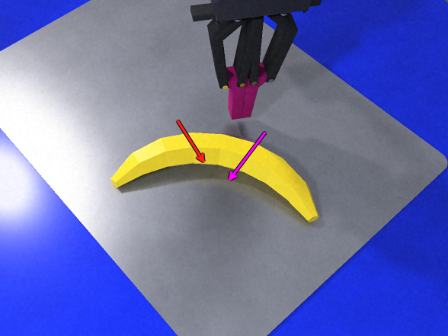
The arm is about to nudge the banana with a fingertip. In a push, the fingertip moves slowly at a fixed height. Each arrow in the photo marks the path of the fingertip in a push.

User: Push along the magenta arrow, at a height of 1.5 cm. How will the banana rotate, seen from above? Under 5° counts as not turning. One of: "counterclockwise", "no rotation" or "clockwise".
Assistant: clockwise
